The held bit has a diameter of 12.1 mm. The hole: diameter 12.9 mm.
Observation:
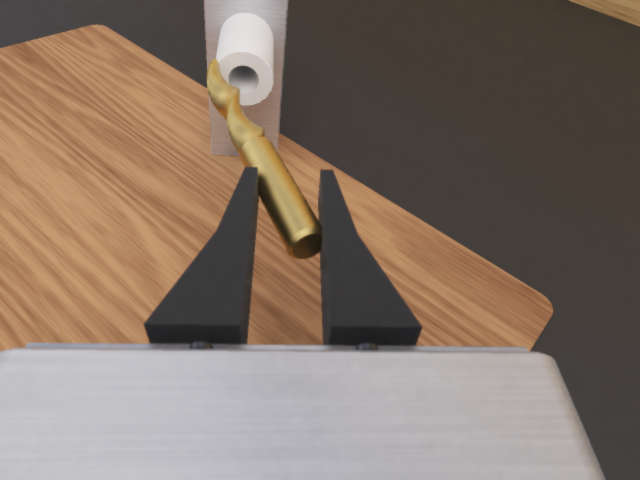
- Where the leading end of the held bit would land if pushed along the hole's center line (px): [213, 71]
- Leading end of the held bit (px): [213, 72]
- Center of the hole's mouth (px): [243, 79]
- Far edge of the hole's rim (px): [241, 93]
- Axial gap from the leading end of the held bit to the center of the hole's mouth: 1.2 mm
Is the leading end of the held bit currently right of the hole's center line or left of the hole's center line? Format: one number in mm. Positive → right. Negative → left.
-12.9
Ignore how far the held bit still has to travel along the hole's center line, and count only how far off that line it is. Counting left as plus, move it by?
-12.9 mm
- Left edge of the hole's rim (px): [228, 76]
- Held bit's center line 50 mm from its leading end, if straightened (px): [201, 142]
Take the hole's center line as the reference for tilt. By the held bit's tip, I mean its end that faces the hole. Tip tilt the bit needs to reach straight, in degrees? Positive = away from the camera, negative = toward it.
-5°
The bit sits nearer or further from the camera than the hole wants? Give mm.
Nearer, 1.2 mm.
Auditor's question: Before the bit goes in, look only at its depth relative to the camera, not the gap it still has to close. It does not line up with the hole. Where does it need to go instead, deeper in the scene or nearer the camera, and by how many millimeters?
Deeper in the scene, 1.2 mm
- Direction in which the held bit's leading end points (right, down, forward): [-0.39, -0.67, 0.64]
